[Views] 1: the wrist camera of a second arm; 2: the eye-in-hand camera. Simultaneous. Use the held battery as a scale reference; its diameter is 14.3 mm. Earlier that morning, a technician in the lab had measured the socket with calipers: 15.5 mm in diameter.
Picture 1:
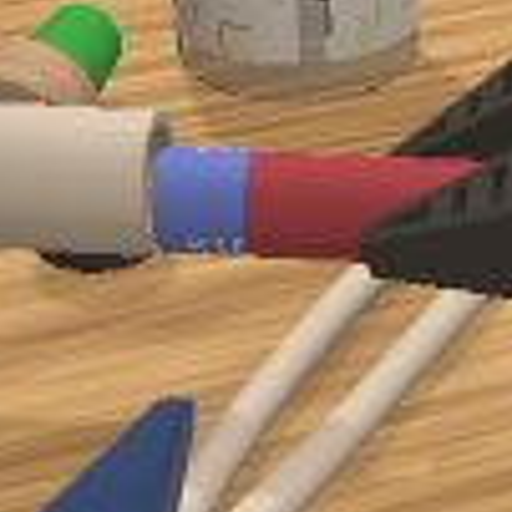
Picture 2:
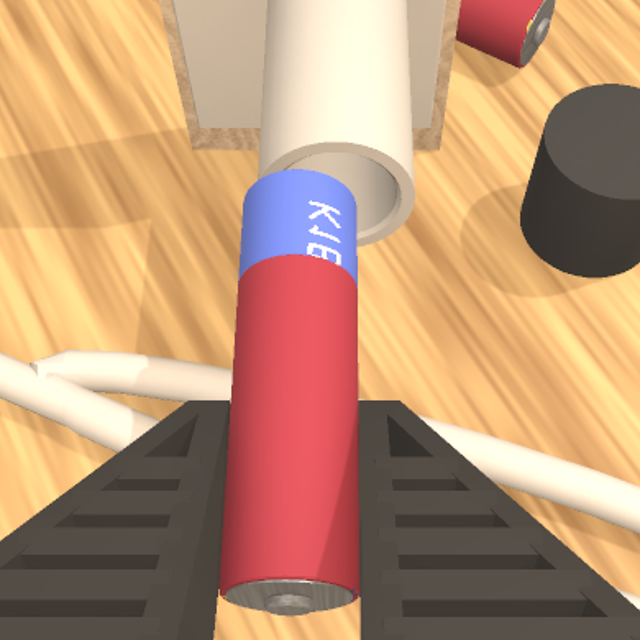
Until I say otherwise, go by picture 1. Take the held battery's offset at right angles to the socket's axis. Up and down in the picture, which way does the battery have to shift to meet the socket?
Up
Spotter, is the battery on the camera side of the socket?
Yes
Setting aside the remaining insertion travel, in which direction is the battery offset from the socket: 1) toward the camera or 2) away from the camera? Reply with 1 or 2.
1
